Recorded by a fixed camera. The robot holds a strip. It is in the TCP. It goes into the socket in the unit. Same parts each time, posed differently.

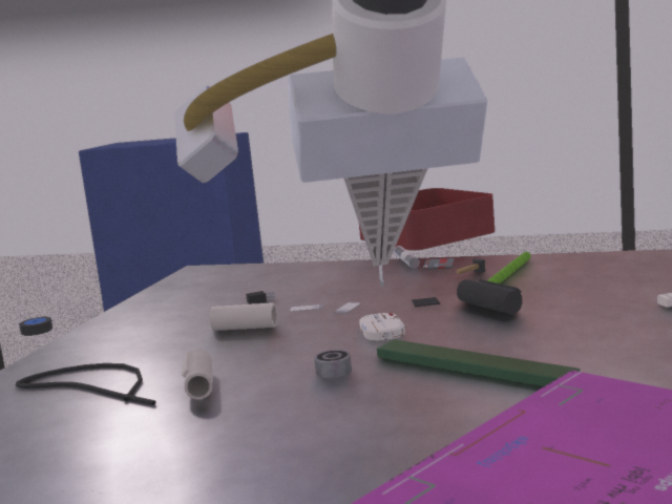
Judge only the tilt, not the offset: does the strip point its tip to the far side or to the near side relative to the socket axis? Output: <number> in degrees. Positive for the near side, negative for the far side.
0
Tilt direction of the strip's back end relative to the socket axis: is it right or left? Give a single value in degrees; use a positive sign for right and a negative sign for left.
0

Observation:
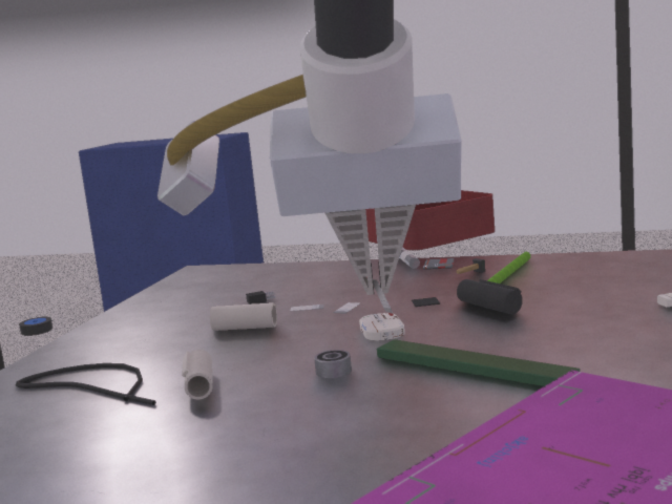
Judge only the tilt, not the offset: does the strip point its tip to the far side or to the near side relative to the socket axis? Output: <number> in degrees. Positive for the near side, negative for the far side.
-2
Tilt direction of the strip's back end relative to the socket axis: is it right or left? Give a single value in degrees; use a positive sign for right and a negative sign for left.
-19

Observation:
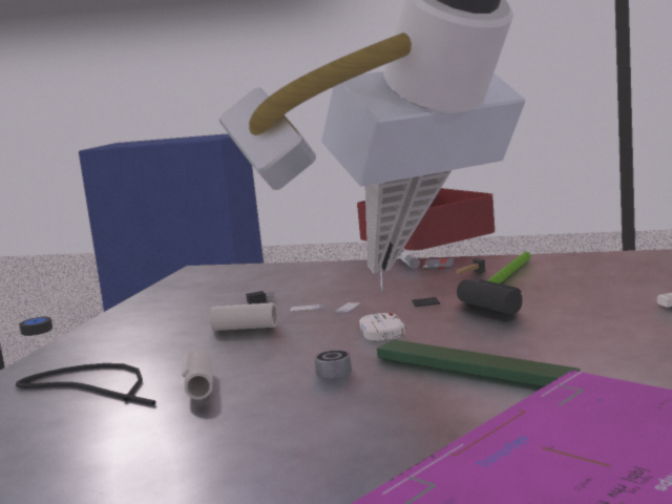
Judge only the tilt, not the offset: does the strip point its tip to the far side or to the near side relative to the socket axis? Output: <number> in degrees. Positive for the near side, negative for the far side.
0
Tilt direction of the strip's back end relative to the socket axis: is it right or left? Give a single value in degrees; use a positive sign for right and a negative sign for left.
0

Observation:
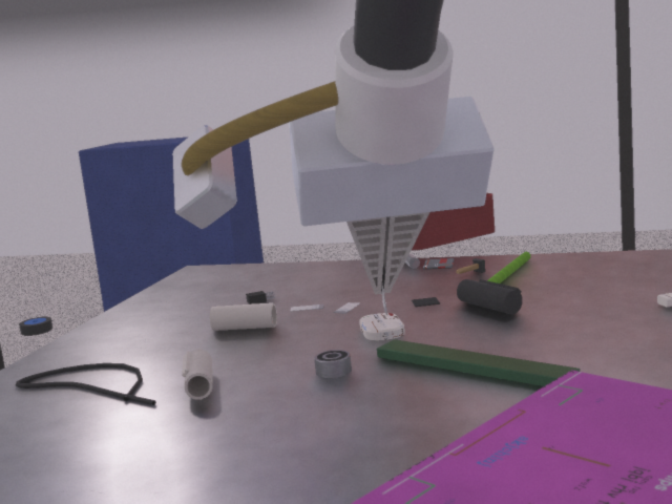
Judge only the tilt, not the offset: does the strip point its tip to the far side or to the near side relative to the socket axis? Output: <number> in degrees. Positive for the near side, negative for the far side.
-3
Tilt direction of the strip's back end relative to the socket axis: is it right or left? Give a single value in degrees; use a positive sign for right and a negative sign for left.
-4

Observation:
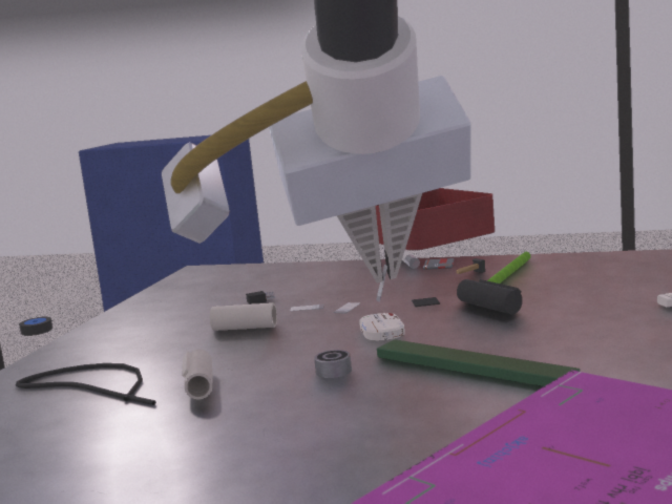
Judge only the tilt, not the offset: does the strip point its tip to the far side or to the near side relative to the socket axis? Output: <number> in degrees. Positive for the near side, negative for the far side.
+13
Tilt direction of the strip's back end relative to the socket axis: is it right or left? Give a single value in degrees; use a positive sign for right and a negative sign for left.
+18

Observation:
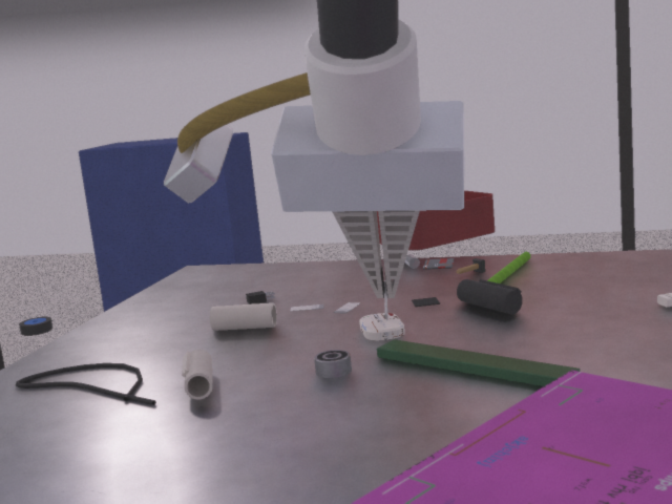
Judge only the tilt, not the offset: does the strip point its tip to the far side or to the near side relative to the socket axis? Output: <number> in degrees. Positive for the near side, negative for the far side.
+1
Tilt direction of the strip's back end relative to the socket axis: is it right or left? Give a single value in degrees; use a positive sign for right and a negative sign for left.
+3

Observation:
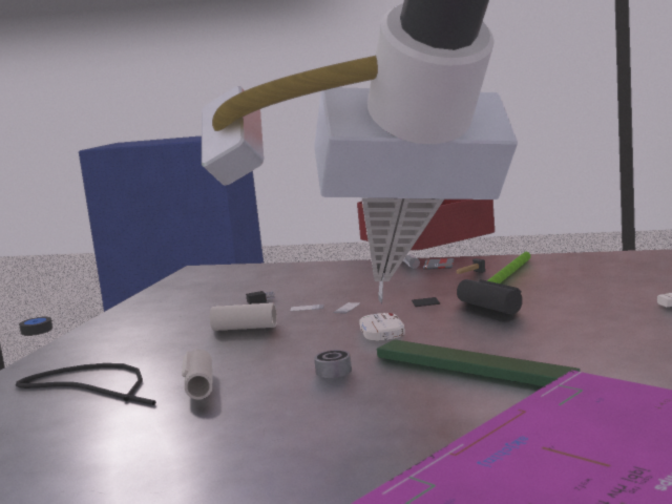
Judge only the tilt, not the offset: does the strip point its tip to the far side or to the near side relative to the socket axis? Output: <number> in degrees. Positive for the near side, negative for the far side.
-2
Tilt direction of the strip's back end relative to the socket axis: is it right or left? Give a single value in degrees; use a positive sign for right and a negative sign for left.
+8

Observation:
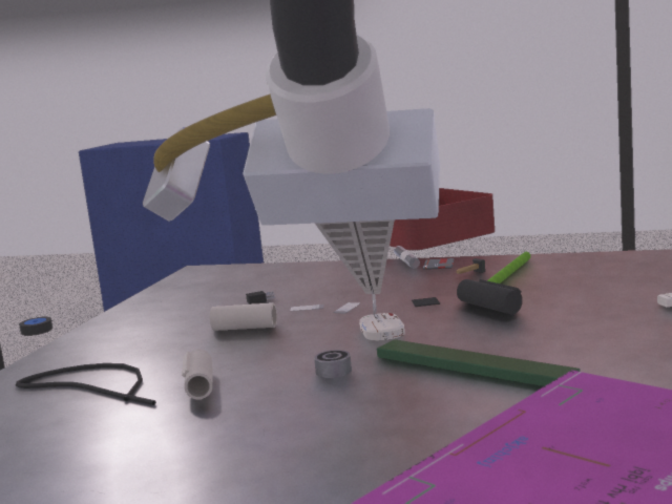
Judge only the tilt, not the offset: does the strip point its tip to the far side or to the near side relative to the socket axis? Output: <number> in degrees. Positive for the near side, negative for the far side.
-5
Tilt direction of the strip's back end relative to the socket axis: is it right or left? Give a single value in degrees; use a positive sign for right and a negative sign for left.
0
